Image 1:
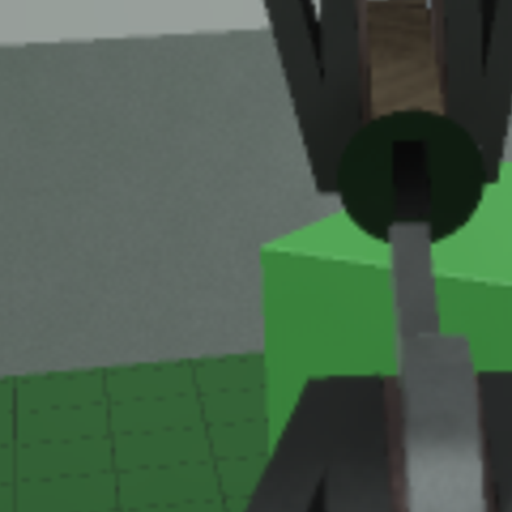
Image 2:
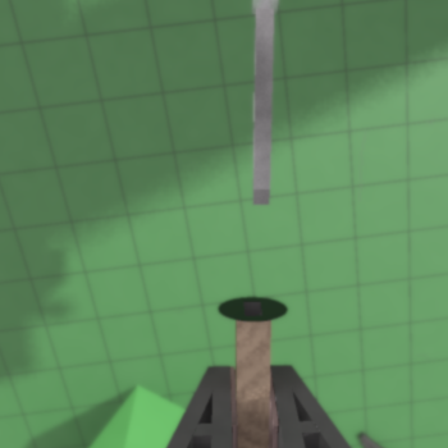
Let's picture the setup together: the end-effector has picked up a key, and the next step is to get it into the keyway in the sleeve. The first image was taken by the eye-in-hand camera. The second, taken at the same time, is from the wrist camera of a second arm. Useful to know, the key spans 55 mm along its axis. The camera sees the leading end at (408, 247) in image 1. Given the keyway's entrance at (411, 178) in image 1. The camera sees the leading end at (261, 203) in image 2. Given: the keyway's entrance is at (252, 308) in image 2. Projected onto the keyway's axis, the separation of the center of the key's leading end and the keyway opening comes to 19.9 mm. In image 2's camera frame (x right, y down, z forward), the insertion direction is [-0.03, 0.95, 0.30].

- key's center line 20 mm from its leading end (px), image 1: (420, 376)
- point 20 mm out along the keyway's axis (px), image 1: (422, 283)
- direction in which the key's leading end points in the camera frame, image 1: [-0.09, -0.30, 0.95]
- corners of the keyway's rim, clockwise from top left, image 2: (243, 301), (260, 301), (262, 316), (244, 316)
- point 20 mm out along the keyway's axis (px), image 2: (254, 199)
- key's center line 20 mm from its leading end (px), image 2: (263, 77)
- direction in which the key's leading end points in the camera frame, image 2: [-0.03, 0.95, 0.30]
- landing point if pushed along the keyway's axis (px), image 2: (259, 315)
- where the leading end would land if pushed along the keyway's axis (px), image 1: (399, 145)
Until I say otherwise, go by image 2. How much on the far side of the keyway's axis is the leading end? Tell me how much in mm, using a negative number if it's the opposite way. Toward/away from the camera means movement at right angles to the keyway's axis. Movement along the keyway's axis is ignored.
-3.0
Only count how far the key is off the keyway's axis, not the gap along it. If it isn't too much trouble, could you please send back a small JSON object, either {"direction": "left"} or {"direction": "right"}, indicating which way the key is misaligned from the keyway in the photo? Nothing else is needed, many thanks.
{"direction": "right"}
